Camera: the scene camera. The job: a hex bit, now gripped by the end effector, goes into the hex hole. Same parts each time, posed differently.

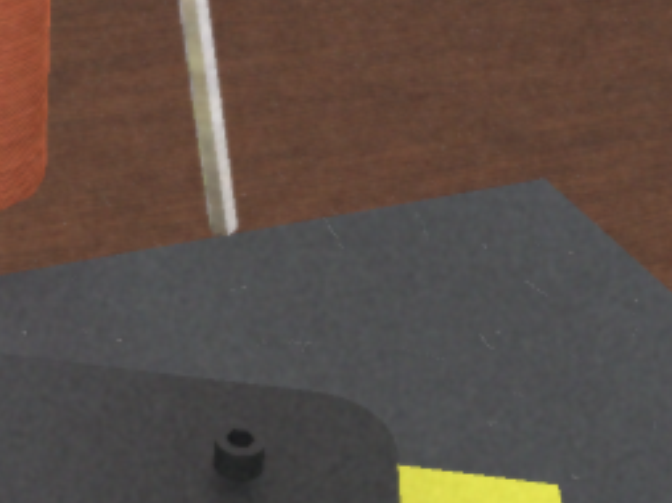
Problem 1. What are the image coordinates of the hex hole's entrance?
(240, 438)
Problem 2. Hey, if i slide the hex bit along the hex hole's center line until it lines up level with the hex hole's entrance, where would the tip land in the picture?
(208, 434)

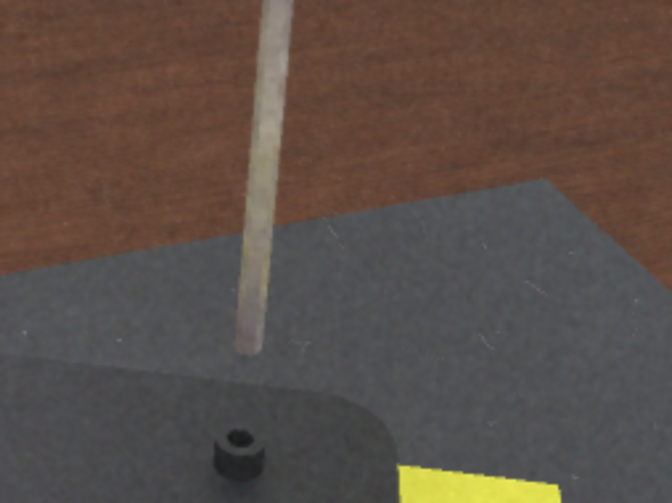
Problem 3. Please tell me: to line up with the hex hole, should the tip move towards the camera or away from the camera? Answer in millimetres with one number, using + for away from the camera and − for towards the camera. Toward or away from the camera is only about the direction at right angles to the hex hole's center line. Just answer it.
0
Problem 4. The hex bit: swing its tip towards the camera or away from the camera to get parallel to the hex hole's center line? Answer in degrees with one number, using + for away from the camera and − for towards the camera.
0.0
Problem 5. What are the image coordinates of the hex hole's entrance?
(240, 438)
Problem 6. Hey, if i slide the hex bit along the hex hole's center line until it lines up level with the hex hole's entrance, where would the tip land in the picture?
(240, 438)

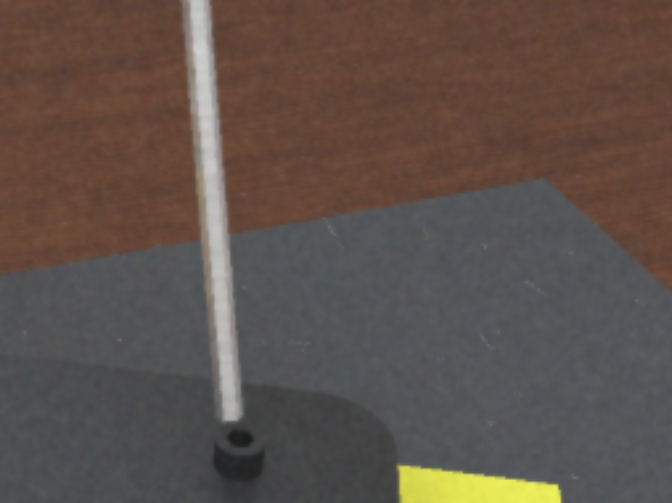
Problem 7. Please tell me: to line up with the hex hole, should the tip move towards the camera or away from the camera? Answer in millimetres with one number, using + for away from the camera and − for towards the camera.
1
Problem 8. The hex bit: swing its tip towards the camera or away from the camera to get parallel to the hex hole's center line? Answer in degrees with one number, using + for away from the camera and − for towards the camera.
17.5
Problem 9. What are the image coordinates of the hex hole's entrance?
(240, 438)
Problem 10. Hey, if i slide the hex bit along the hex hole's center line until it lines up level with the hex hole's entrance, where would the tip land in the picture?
(227, 442)

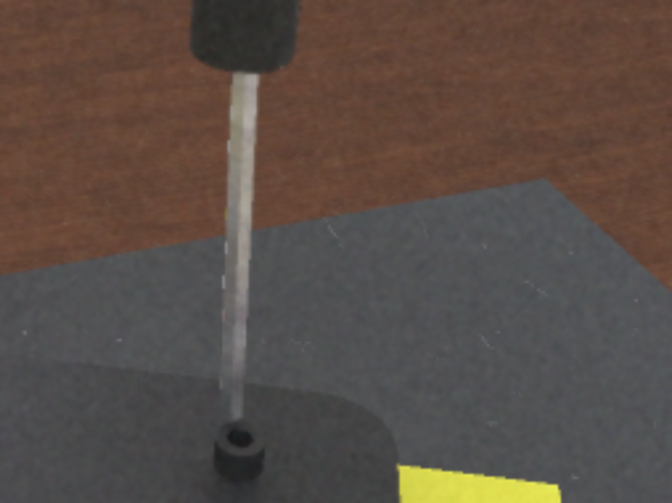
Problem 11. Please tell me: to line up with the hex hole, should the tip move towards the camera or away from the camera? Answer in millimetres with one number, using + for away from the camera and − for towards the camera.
-3
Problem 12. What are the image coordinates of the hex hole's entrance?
(240, 438)
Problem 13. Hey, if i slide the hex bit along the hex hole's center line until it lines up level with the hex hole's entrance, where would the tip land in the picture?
(230, 418)

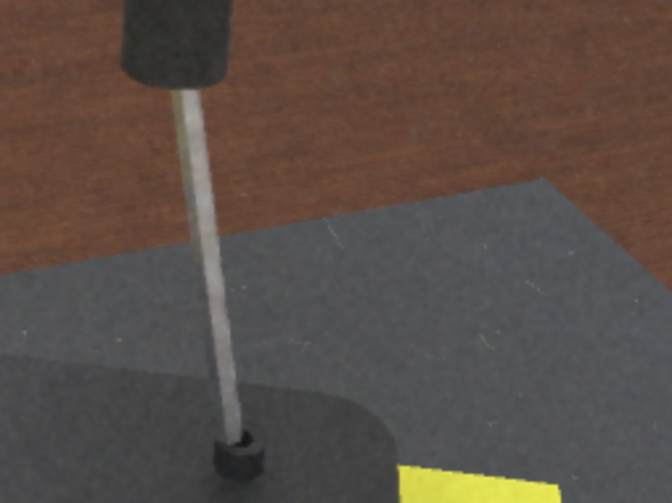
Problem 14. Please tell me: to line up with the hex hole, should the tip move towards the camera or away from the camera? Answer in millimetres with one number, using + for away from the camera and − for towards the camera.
0
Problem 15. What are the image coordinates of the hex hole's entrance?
(240, 438)
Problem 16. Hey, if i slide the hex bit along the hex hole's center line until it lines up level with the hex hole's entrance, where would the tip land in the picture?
(230, 439)

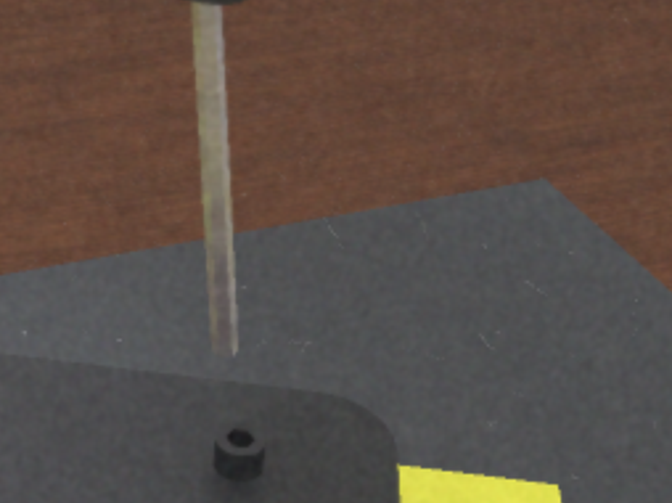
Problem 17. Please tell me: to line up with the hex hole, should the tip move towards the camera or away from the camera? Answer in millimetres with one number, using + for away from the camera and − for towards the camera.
-3
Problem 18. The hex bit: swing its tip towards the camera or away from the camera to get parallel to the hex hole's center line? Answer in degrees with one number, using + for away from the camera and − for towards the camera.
-3.1
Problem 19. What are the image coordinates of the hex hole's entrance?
(240, 438)
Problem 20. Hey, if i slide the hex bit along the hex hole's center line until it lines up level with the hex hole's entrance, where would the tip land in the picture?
(219, 416)

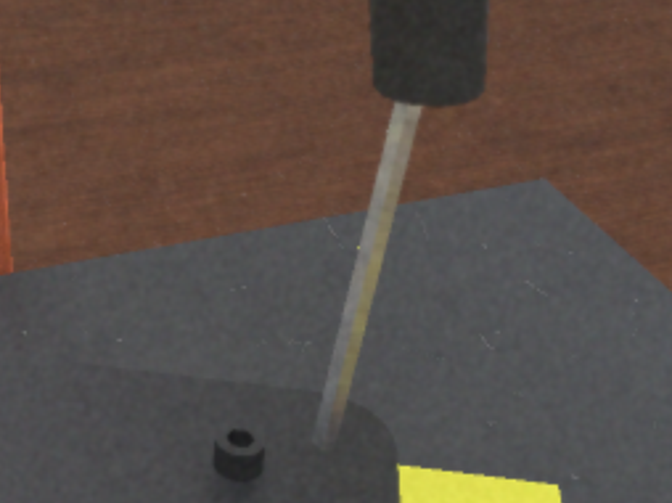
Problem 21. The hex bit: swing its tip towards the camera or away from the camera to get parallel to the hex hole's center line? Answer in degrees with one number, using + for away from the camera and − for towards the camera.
-0.8
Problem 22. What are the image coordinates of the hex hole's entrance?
(240, 438)
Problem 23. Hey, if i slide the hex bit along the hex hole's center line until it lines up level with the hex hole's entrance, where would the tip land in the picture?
(322, 449)

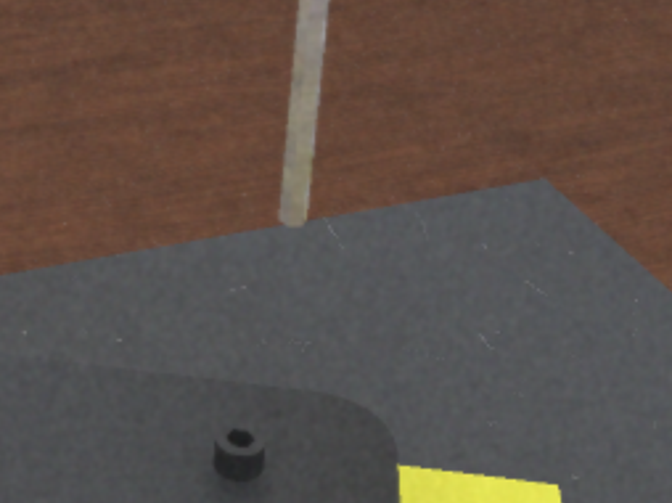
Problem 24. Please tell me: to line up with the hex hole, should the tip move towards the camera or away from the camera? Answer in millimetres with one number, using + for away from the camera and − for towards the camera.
0
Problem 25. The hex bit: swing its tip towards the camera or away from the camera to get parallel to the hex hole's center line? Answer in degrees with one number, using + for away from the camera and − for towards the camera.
-1.6
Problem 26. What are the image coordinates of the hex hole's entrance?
(240, 438)
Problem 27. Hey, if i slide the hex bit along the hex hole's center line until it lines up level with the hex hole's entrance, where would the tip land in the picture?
(271, 443)
